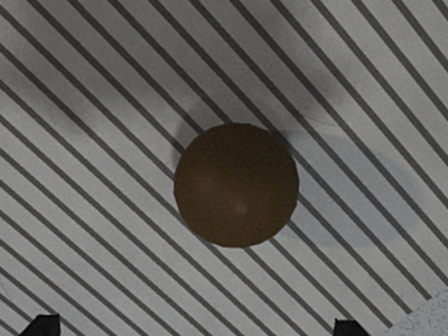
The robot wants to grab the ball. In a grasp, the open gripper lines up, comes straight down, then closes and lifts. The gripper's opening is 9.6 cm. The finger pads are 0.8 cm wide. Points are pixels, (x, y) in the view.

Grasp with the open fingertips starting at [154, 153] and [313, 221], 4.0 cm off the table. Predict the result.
It's held firmly, and lifts cleanly.
